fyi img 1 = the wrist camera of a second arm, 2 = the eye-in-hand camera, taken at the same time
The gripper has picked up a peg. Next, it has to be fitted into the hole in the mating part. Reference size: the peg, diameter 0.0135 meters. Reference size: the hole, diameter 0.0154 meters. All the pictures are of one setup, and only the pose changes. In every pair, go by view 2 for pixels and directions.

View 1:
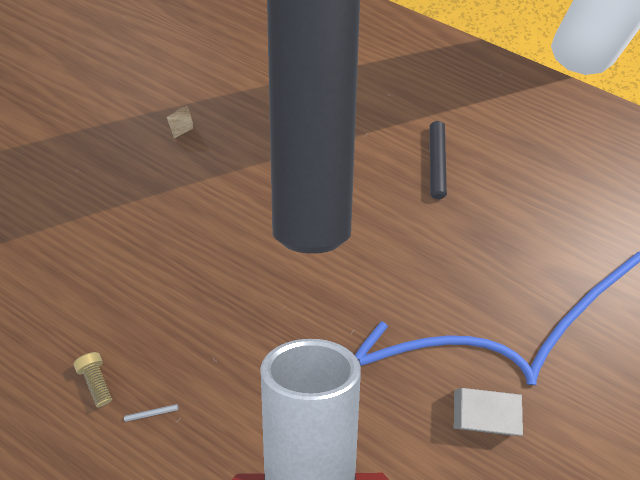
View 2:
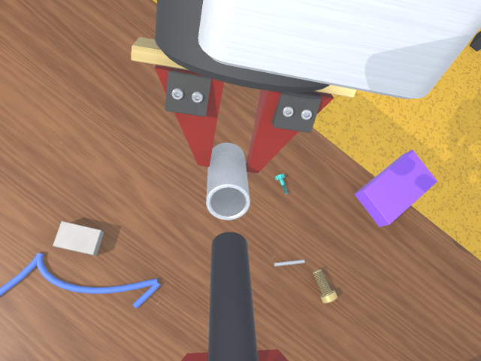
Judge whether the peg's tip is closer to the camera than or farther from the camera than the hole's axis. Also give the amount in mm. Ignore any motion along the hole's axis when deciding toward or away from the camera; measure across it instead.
0.0 mm
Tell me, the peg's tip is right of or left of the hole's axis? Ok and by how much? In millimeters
0.0 mm
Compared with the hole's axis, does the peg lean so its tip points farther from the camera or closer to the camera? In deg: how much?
0°

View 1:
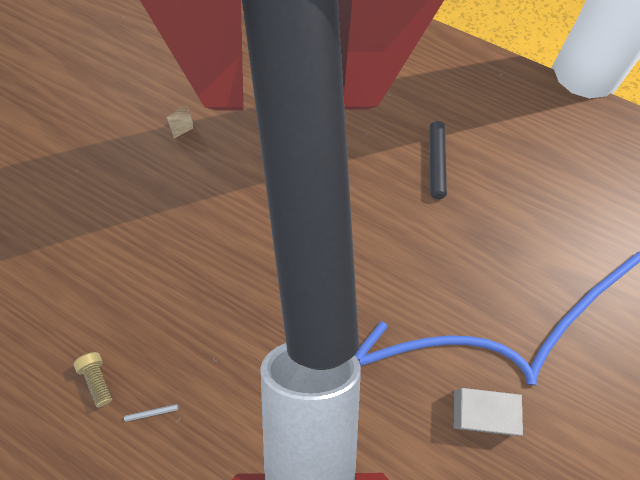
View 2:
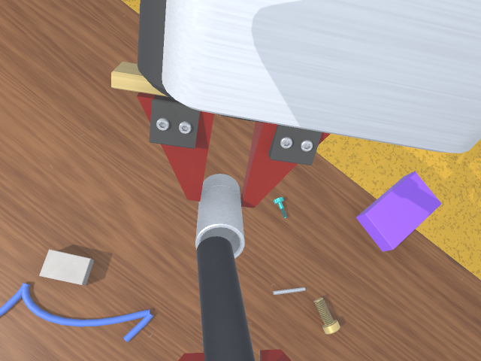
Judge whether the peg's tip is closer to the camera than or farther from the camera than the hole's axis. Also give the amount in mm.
Closer, 1.0 mm
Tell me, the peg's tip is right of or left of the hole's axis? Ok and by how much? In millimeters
Left, 2.3 mm
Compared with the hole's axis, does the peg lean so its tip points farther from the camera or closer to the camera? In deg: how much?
0°
